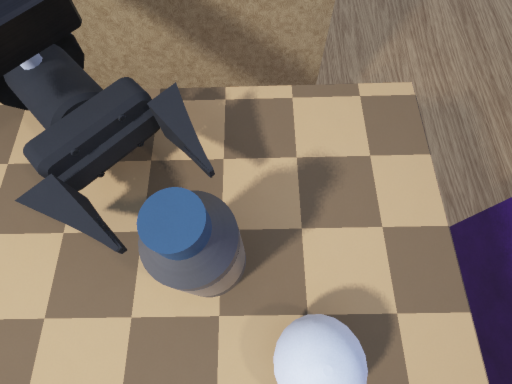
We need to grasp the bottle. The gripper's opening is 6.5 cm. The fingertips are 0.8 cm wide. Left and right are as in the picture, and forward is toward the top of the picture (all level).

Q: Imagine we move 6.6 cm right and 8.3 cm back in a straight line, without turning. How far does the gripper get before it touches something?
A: About 6.1 cm
